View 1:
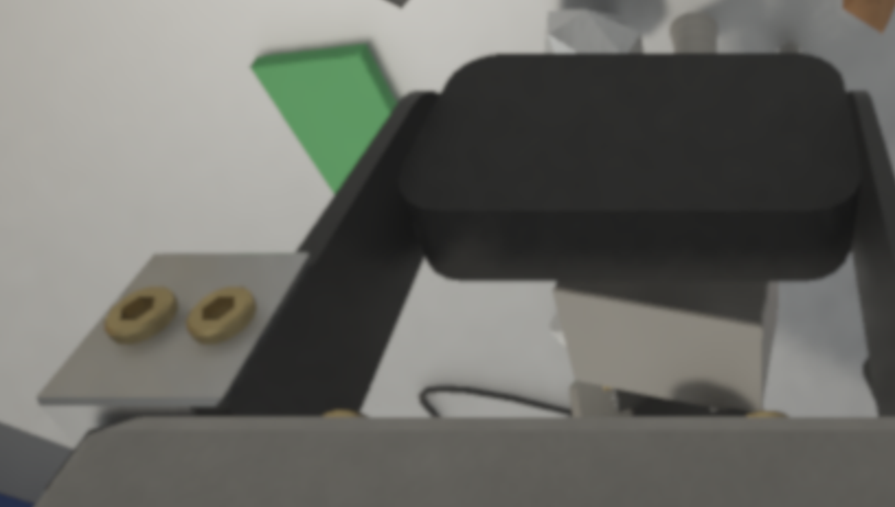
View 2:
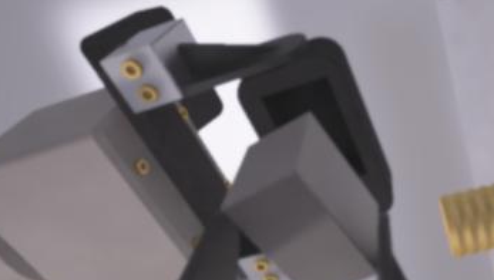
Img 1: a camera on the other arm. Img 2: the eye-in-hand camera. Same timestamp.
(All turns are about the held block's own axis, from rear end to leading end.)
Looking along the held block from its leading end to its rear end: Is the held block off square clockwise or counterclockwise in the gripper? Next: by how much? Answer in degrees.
clockwise, 32°
